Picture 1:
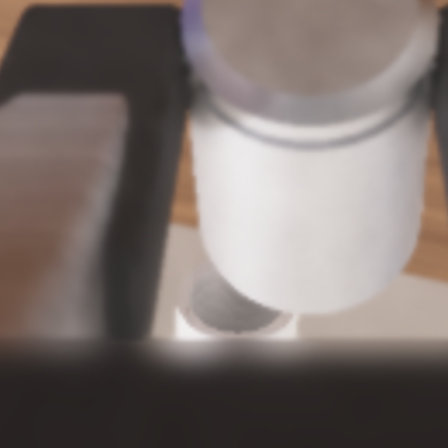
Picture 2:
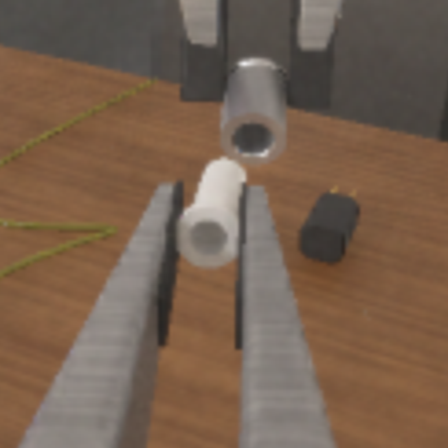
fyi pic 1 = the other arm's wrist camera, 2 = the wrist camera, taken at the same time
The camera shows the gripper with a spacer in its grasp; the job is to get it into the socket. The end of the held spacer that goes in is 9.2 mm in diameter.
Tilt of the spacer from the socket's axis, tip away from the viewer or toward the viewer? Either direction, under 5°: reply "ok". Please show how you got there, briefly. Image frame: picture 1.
Tip at x=237, y=298
10 mm back along its center line: x=234, y=394
If it were straight, that would be at x=241, y=356
The difference has a component of 40.8 px toward the viewer
At about 12.21 px/mm, that's 40.8 / 12.21 = 3.3 mm
Its rear end leans asin(3.3 / 10) = 19° that way, so its tip points away from the viewer
Final answer: Away
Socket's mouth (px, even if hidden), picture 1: x=310, y=210
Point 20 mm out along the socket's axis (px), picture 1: x=310, y=340
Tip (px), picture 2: x=224, y=178
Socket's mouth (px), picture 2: x=252, y=139
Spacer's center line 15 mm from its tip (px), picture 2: x=217, y=206
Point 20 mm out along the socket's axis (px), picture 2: x=248, y=199
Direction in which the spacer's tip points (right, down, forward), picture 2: [0.10, -0.30, 0.95]
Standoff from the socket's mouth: 13.5 mm
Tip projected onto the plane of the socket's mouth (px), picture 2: x=228, y=139
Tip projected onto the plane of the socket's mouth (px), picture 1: x=231, y=206
